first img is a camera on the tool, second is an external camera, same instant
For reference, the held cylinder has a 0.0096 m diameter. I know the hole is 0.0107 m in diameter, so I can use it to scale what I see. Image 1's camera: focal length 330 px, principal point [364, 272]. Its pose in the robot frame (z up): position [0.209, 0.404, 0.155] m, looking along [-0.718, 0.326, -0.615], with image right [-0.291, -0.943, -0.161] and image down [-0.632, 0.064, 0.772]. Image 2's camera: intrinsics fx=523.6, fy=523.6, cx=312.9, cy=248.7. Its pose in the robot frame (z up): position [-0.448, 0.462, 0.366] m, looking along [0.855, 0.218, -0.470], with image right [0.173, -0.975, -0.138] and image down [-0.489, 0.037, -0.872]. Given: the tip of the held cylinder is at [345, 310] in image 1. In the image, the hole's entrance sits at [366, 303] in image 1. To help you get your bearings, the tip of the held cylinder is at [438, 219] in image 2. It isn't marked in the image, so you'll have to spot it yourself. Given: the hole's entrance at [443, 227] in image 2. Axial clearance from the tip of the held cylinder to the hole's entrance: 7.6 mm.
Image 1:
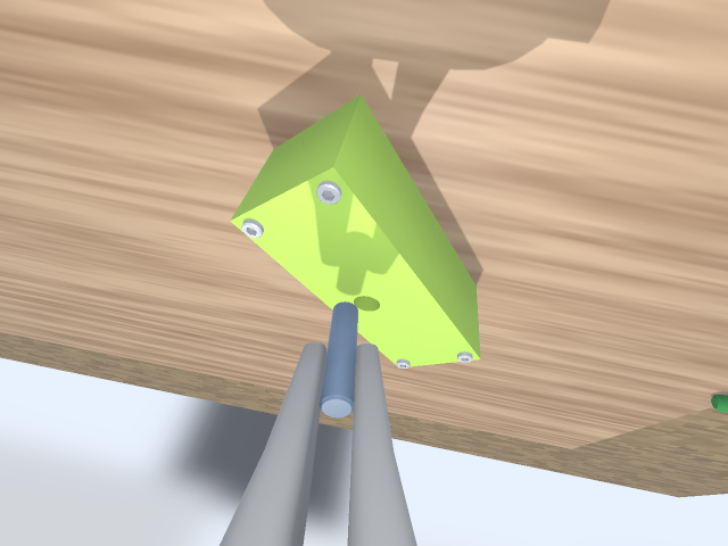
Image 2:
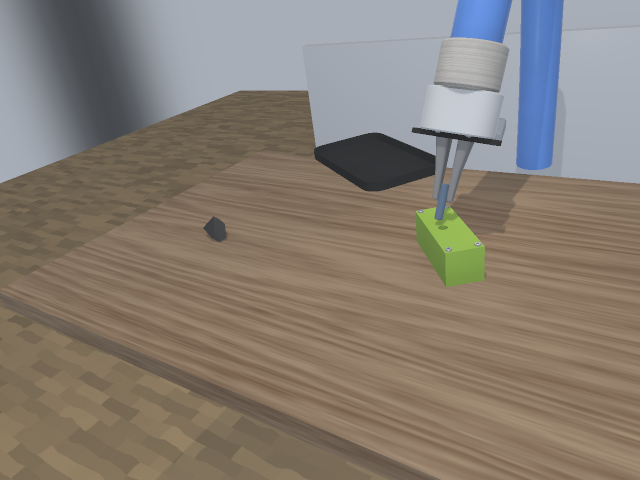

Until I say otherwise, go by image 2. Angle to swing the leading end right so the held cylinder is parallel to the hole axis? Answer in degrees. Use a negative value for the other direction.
13
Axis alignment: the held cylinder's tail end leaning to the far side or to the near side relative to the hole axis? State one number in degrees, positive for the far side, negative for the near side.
16
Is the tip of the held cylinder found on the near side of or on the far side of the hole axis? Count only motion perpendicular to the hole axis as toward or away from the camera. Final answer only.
Far side
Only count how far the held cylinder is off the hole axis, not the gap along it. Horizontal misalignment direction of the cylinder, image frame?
left
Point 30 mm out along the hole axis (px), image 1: [353, 376]
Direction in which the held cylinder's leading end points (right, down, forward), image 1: [0.01, -0.54, 0.84]
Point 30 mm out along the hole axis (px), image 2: [442, 203]
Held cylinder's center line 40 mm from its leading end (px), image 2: [445, 185]
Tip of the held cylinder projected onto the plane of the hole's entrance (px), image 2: [438, 225]
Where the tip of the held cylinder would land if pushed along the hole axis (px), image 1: [349, 294]
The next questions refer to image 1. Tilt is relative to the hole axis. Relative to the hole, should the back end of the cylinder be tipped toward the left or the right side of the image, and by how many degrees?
Toward the left side, 6 degrees
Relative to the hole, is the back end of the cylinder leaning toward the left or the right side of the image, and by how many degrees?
Toward the right side, 6 degrees
